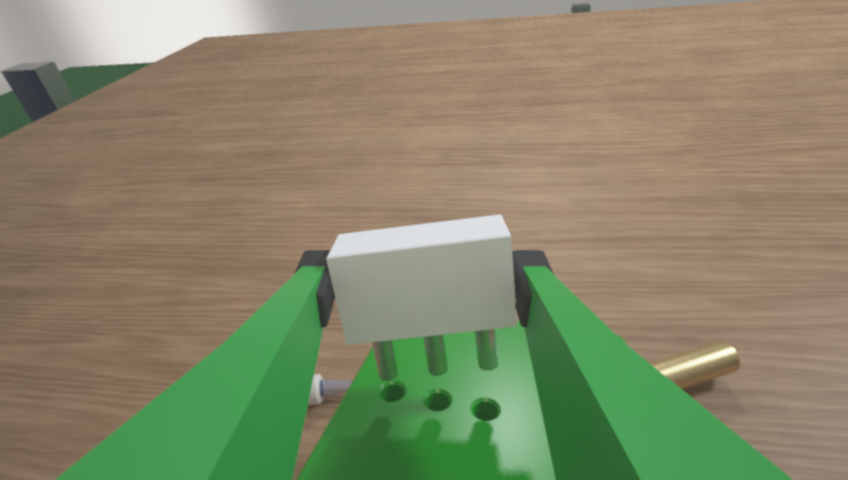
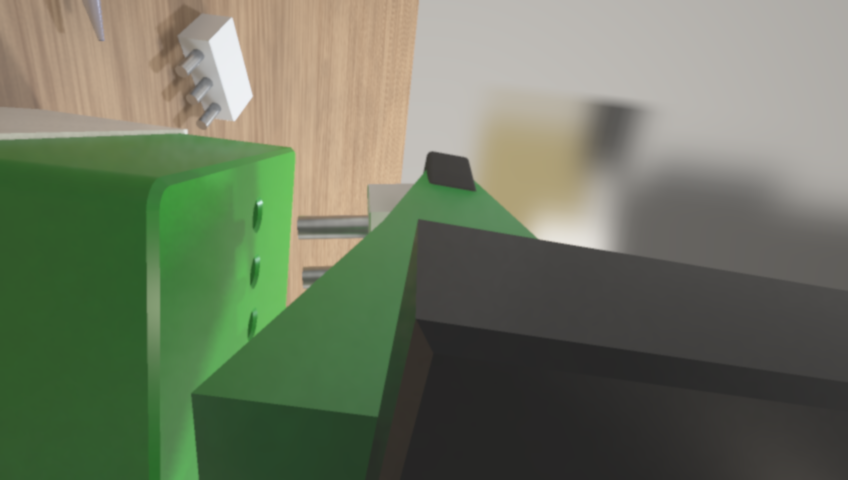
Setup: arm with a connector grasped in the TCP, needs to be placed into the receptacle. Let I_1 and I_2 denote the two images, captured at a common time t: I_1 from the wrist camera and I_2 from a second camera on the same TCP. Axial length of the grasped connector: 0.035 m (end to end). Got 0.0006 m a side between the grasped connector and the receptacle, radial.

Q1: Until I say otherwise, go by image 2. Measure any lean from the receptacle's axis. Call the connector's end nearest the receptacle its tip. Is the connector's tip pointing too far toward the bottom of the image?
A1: Yes
